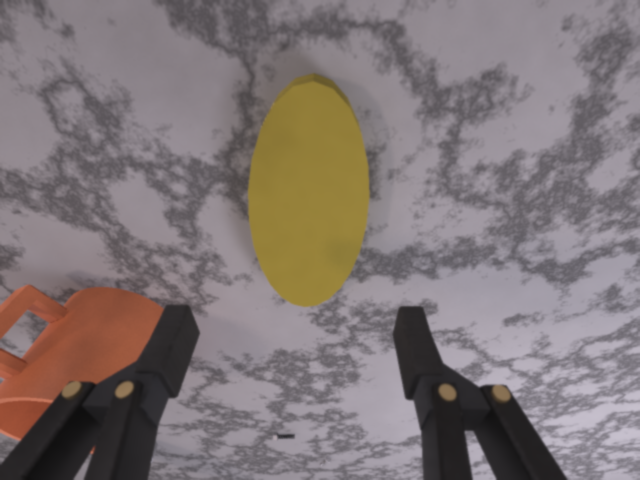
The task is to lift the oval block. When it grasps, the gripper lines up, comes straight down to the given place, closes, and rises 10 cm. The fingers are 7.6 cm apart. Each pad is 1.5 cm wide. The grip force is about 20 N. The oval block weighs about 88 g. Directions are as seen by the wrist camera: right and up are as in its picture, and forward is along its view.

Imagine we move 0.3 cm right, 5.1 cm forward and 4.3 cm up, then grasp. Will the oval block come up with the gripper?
Yes
